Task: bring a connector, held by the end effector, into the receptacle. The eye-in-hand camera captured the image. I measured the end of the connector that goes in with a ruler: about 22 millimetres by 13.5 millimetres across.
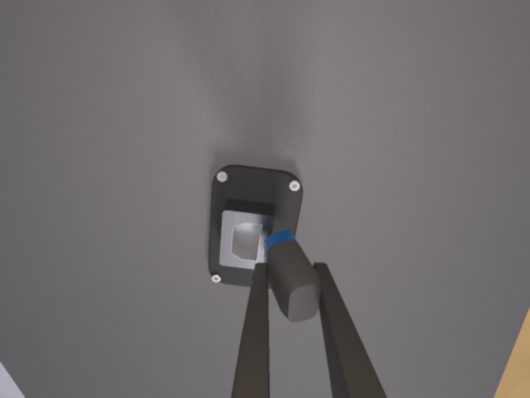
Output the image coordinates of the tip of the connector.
(276,249)
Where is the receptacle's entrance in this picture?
(245,241)
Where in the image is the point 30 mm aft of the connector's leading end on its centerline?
(298,292)
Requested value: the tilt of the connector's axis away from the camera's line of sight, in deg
44 degrees
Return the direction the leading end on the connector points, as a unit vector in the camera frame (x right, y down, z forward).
[-0.29, -0.49, 0.82]
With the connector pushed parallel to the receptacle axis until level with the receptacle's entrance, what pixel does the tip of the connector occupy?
(276,245)
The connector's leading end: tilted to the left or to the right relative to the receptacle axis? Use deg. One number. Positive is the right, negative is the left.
-19
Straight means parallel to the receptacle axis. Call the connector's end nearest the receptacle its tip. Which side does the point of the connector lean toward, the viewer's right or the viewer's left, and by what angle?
The viewer's left, 19°
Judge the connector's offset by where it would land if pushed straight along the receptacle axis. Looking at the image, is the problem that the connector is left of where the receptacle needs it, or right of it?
It's right of it.
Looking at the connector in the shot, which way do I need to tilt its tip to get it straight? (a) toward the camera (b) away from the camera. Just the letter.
b
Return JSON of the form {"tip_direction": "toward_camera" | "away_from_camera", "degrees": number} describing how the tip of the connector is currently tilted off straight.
{"tip_direction": "toward_camera", "degrees": 2}
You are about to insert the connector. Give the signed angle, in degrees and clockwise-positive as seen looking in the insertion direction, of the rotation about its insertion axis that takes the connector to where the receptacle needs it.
+7°
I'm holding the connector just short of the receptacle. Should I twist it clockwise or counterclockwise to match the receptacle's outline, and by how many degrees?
Clockwise, 7 degrees.
